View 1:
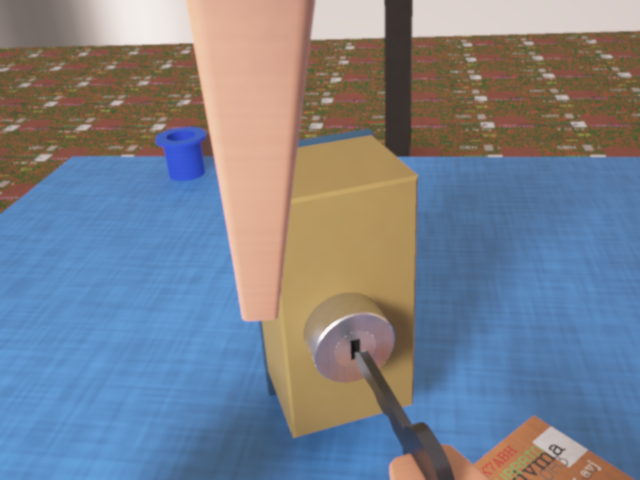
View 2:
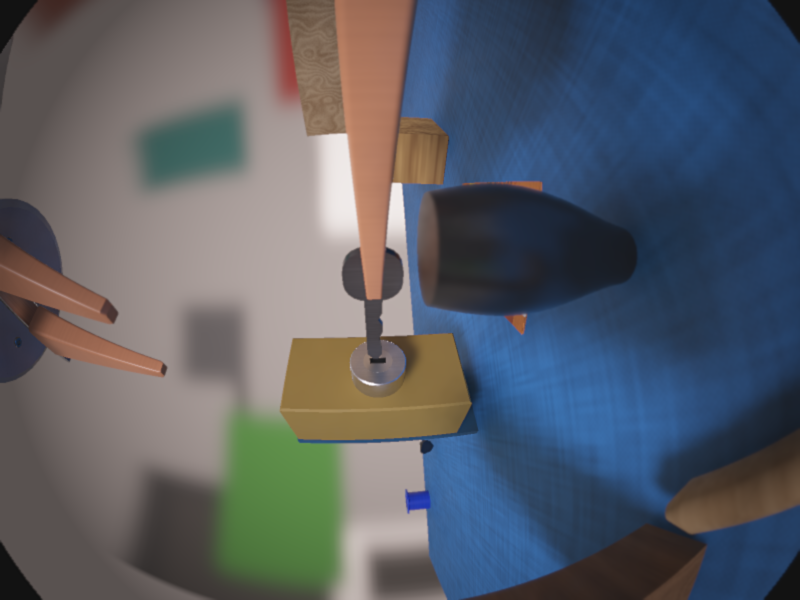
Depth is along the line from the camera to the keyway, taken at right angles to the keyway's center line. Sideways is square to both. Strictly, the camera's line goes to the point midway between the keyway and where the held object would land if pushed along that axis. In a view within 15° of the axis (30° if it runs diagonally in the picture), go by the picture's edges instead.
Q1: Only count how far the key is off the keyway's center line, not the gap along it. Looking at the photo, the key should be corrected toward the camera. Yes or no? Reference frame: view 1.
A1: No
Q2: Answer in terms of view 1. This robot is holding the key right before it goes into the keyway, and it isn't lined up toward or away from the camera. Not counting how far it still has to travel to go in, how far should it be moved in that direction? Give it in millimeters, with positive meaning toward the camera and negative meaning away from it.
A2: -1 mm
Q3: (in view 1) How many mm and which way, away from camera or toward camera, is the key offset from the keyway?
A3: 1 mm toward the camera.
